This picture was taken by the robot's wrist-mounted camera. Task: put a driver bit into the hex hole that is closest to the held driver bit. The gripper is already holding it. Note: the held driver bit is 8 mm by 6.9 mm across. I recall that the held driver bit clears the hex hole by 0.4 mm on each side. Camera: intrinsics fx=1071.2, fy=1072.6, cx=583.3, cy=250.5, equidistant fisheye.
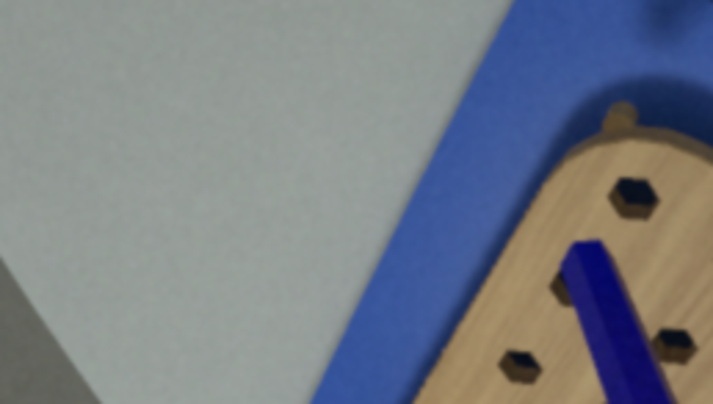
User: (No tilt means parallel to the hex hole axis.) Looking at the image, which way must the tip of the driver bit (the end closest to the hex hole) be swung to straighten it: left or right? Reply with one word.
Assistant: right

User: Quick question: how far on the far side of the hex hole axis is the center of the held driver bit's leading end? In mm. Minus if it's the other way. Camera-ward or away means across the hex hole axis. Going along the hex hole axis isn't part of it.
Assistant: -1

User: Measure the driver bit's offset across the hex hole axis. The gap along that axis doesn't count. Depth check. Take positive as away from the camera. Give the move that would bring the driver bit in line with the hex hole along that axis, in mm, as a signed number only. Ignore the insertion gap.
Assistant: +1

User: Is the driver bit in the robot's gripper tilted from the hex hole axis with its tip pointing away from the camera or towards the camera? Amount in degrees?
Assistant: away, 10.8 degrees
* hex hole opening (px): (633, 199)
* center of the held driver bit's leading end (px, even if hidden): (586, 259)
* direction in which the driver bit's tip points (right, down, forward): [-0.19, -0.47, 0.86]
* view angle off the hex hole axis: 30.9 degrees
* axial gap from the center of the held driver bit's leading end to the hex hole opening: 22 mm
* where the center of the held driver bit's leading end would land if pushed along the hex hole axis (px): (615, 187)
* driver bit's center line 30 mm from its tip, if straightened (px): (533, 392)
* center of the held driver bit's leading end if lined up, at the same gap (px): (606, 272)
